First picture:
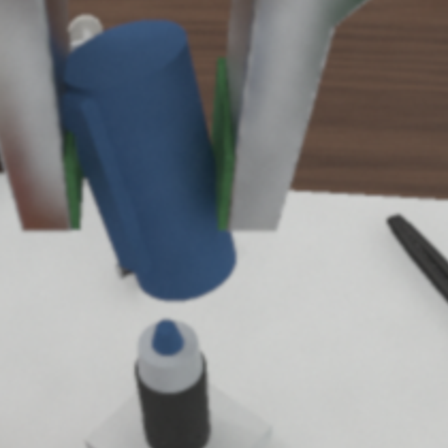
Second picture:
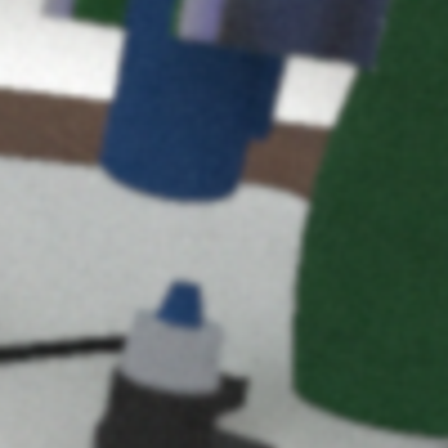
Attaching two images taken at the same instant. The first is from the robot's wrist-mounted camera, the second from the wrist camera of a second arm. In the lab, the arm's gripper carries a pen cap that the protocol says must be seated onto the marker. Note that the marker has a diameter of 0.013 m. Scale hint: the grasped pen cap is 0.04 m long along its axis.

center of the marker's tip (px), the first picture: x=166, y=326

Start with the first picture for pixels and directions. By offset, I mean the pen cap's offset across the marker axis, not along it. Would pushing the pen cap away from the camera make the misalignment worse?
Yes
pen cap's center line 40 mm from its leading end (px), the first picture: x=122, y=53
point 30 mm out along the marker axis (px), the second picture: x=233, y=49
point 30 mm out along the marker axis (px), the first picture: x=152, y=205
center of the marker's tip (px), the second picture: x=186, y=284
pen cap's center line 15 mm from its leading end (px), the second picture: x=192, y=63
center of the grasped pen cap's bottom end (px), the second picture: x=168, y=175
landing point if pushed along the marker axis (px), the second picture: x=149, y=273

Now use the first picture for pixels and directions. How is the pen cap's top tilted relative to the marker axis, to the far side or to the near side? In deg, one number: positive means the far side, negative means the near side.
6

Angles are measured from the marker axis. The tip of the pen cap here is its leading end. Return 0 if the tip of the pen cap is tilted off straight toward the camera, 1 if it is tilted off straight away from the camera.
0
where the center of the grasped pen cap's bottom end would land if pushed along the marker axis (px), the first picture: x=189, y=313
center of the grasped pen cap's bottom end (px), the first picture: x=186, y=266
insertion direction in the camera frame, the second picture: [-0.16, 0.94, 0.29]

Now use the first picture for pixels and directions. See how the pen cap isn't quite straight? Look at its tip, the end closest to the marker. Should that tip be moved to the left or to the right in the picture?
Left

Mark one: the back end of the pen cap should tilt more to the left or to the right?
right

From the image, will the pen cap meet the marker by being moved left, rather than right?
Yes
